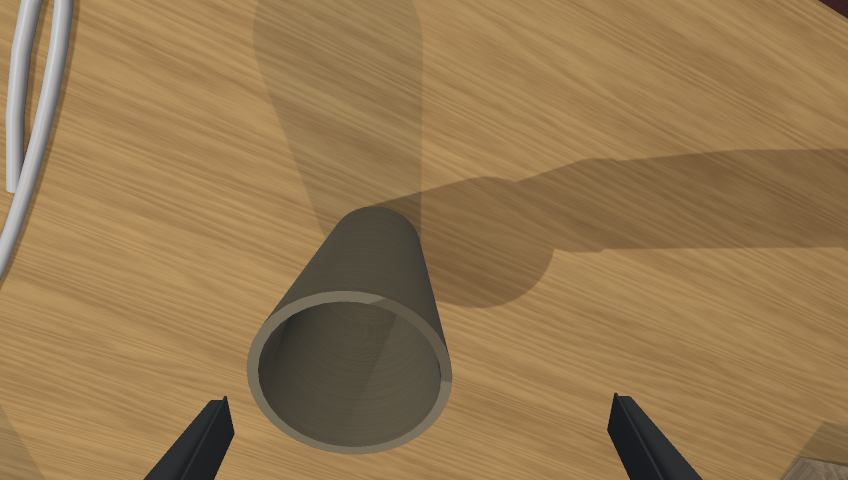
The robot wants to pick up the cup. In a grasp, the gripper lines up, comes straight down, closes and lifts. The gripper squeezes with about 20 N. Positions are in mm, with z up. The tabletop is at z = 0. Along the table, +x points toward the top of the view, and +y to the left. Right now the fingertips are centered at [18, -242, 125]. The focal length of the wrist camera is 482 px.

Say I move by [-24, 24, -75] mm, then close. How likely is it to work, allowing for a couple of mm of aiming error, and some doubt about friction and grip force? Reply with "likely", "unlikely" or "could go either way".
likely

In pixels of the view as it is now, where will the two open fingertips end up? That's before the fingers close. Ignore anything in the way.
[246, 325] and [475, 323]

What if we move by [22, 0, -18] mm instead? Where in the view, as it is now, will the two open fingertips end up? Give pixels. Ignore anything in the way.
[242, 299] and [599, 296]
